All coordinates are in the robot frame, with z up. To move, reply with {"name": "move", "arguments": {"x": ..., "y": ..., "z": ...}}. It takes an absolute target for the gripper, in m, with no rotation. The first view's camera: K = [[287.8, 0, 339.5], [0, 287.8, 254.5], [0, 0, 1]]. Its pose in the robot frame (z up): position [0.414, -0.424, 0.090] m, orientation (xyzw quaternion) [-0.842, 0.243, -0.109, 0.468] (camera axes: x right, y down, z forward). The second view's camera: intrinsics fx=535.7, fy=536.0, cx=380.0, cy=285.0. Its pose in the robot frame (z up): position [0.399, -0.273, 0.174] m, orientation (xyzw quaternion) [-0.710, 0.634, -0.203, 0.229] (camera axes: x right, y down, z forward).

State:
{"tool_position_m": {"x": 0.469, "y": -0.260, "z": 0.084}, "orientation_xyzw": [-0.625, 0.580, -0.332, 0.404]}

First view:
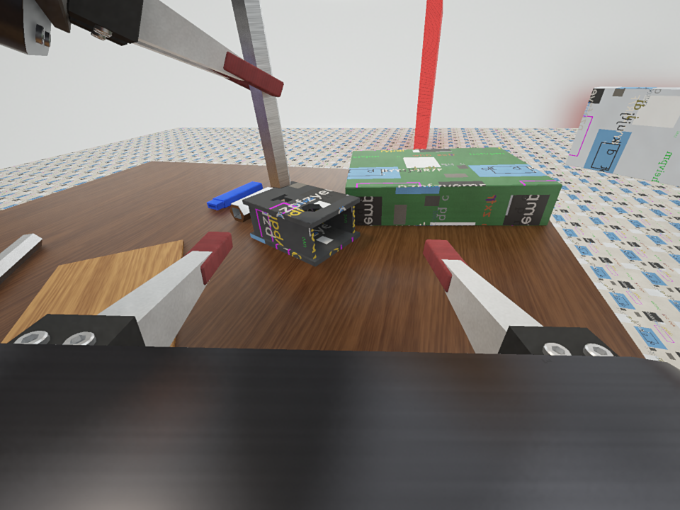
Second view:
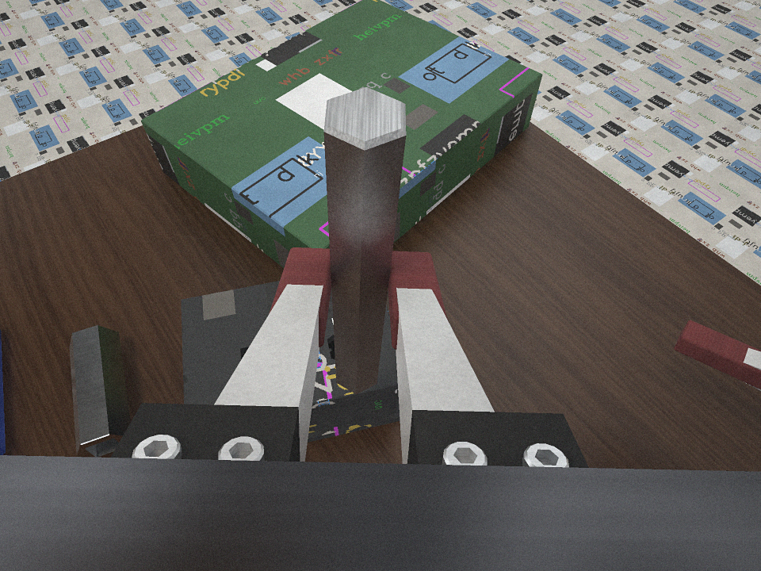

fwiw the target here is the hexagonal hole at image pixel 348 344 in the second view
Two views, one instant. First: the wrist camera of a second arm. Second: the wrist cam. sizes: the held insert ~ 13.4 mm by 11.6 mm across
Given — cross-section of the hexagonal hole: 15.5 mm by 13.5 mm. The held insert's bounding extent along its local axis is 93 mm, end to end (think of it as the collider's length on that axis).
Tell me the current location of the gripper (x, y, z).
{"x": 0.469, "y": -0.260, "z": 0.084}
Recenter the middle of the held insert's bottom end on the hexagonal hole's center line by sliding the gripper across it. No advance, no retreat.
{"name": "move", "arguments": {"x": 0.491, "y": -0.253, "z": 0.084}}
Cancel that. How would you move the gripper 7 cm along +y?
{"name": "move", "arguments": {"x": 0.469, "y": -0.190, "z": 0.084}}
